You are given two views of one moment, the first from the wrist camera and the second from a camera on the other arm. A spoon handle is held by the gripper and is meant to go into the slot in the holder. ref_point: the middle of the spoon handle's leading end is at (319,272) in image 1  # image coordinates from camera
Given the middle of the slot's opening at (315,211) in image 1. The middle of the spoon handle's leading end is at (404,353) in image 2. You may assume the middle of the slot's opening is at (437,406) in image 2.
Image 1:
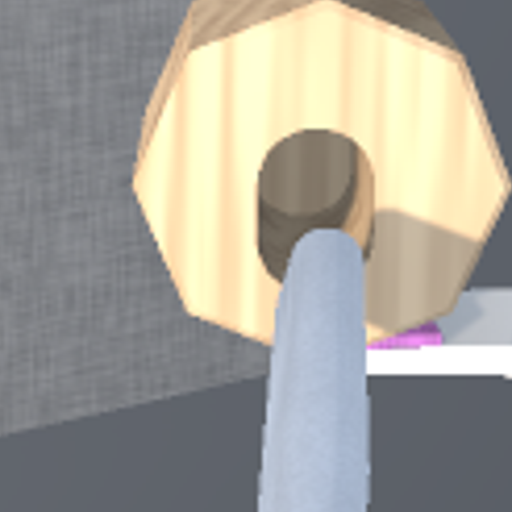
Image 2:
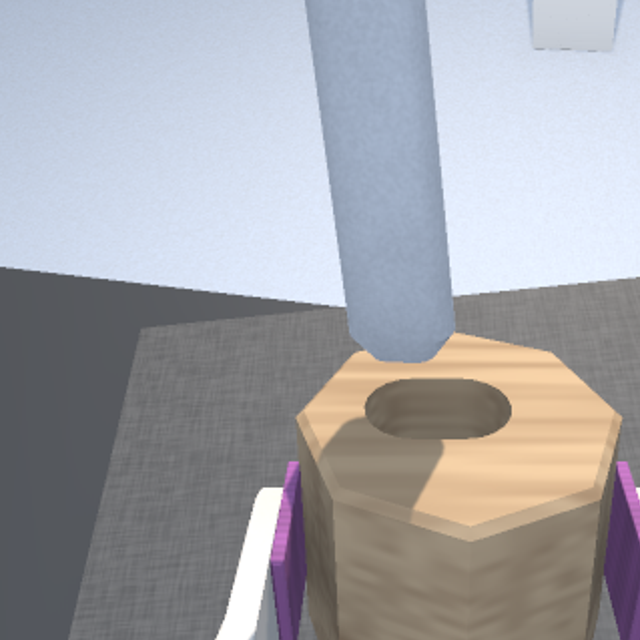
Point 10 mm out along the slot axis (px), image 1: (320,235)
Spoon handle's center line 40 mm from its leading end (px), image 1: (314,437)
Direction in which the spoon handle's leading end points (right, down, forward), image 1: [0.04, -0.31, 0.95]
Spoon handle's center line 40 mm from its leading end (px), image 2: (374,88)
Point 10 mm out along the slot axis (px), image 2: (438,351)
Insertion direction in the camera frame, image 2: [0.00, 0.93, 0.37]
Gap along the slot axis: 10 mm
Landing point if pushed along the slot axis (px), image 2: (404,407)
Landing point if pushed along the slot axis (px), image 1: (314,248)
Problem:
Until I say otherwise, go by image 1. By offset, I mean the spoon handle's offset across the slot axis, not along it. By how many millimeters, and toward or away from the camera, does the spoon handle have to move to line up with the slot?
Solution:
5 mm toward the camera.
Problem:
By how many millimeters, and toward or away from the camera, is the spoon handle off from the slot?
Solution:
5 mm away from the camera.
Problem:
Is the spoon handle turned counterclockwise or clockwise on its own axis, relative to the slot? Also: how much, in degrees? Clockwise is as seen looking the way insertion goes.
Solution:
Clockwise, 15°
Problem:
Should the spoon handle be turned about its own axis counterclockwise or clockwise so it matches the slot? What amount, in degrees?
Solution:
Counterclockwise, 15°
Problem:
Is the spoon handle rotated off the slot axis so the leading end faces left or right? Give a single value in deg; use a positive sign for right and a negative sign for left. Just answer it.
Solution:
5
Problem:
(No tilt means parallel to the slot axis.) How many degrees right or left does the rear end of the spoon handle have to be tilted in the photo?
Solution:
5° right.
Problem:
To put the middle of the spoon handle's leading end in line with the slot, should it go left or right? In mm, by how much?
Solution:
Right, 1 mm
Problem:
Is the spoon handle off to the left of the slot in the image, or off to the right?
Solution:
It's off to the left.
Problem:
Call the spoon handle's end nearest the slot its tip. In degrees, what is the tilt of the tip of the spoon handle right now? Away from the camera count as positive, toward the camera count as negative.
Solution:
-5°
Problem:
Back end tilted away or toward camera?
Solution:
away
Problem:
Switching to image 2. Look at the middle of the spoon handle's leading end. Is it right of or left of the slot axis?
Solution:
Left
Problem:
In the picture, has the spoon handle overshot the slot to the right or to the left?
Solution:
It has overshot to the left.
